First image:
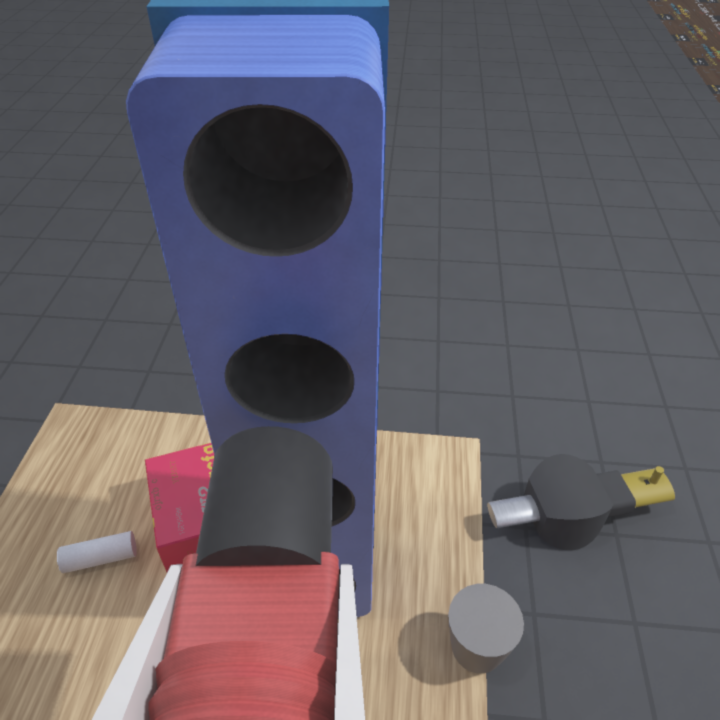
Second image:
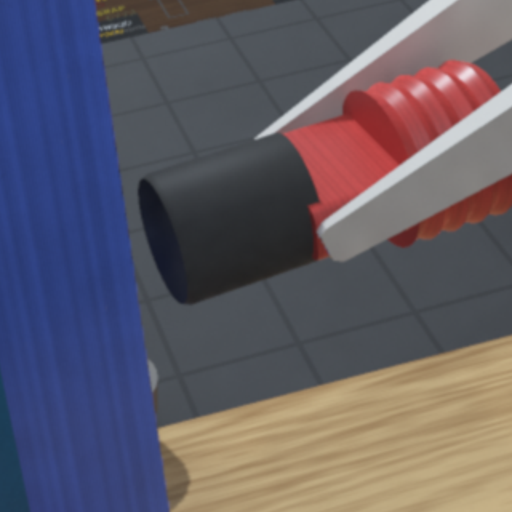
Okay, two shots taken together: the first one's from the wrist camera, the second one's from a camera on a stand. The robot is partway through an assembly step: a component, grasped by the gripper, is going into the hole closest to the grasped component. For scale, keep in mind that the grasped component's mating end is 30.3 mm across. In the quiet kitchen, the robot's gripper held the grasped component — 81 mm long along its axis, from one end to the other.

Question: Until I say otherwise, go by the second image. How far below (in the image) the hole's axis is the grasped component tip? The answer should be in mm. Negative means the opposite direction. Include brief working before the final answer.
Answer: Tip at [161, 241], hole at [93, 181]
Gap along the axis ≈ 12.1 mm
Pushed straight in, it lands at [110, 257]
Its miss has a component of 78.1 px toward the bottom of the picture
Scale that way ≈ 4.65 px/mm
Offset = 78.1 / 4.65 = 16.8 mm
=> 16.8
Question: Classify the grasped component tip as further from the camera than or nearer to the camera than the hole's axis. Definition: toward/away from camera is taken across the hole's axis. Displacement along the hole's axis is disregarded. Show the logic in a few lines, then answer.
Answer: The second image: tip at [161, 241], hole at [93, 181]
The first image: tip at [273, 462], hole at [289, 381]
Let g be the gap along the axis, d the offset away from the second image's camera, and s the offset downward in the second image
s ≈ 16.8 mm
In the second image it looks 10.7 mm out along the axis: 0.98 g - 0.19 d + 0.01 s = 10.7
In the first image it looks -2.1 mm across the axis (right is positive): 0.88 d - 0.47 s = -2.1
Solving: g = 12.0 mm, d = 6.6 mm
=> further
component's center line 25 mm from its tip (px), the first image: [264, 550]
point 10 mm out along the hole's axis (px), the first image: [287, 411]
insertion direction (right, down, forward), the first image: [-0.01, -0.70, 0.71]
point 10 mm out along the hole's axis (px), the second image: [136, 167]
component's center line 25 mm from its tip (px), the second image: [265, 206]
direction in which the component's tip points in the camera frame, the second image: [-0.93, 0.28, -0.26]
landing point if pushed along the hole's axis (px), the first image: [277, 426]
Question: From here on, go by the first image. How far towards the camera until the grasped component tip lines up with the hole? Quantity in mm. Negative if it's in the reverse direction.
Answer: 18.0
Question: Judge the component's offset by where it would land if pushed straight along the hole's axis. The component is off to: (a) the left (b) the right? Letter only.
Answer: a
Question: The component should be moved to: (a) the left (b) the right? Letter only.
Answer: b
